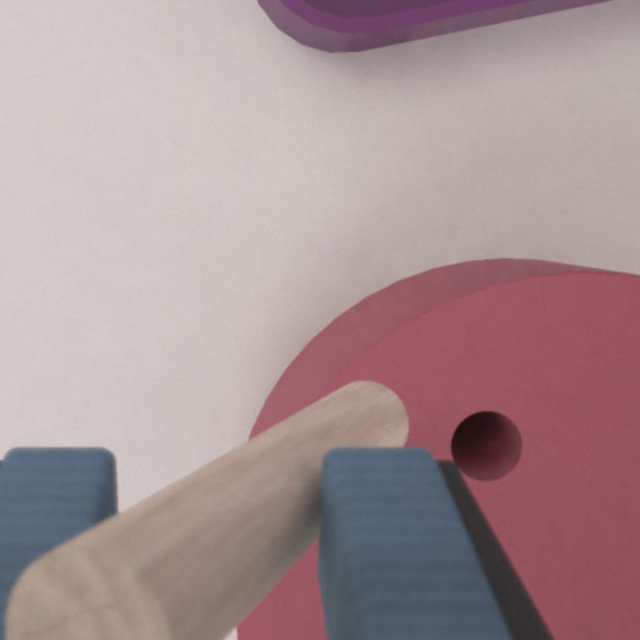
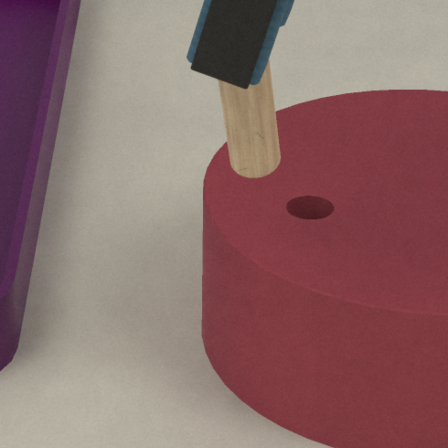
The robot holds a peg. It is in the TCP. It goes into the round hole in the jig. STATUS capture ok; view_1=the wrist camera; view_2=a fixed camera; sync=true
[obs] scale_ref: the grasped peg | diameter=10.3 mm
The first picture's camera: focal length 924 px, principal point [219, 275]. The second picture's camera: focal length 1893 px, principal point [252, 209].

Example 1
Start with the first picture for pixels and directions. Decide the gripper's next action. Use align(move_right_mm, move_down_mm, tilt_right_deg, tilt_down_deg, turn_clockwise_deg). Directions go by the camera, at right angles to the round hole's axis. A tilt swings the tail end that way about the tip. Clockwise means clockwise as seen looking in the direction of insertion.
align(21.2, 8.5, 22, 2, 0)
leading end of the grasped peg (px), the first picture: [366, 422]
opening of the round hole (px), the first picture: [486, 446]
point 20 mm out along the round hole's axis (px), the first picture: [532, 486]
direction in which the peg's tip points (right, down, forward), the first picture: [0.37, -0.03, 0.93]
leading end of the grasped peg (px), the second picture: [255, 158]
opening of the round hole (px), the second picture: [310, 207]
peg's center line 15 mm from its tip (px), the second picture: [248, 108]
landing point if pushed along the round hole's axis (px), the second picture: [252, 251]
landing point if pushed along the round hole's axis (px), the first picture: [342, 388]
